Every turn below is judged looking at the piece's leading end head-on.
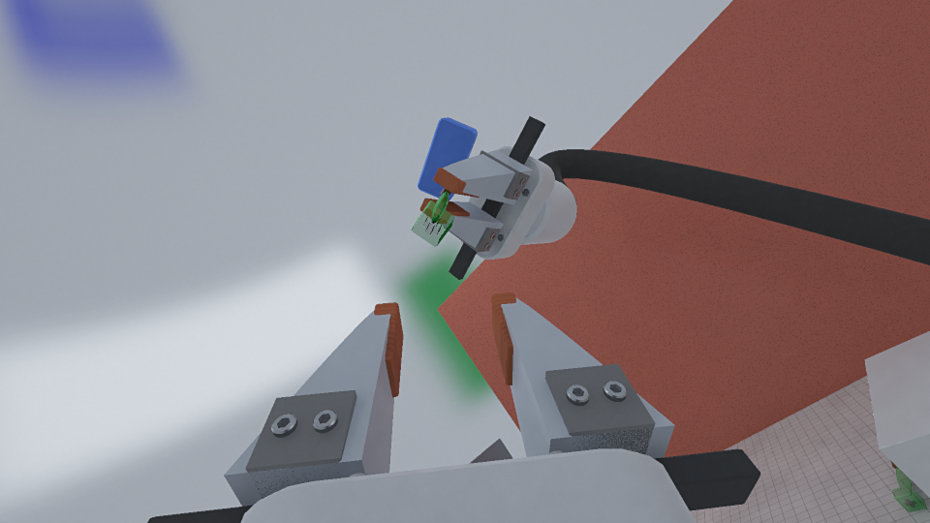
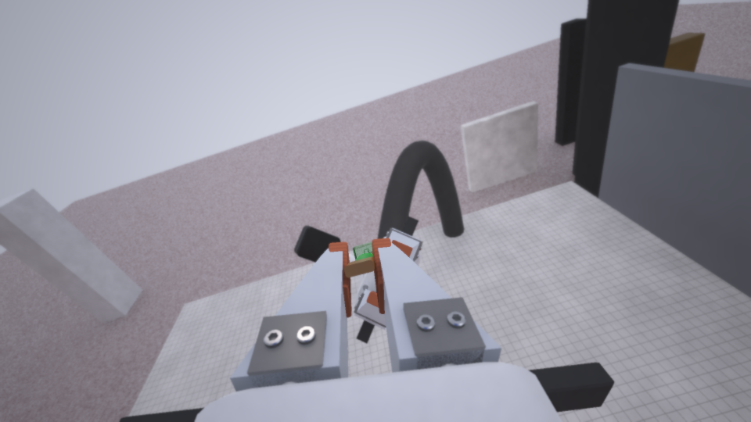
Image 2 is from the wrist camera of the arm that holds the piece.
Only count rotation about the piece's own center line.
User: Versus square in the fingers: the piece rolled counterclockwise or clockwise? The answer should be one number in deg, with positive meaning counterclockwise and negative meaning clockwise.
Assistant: -9

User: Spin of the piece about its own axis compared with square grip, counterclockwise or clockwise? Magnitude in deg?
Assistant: Clockwise, 9 degrees

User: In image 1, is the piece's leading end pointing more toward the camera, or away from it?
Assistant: Toward
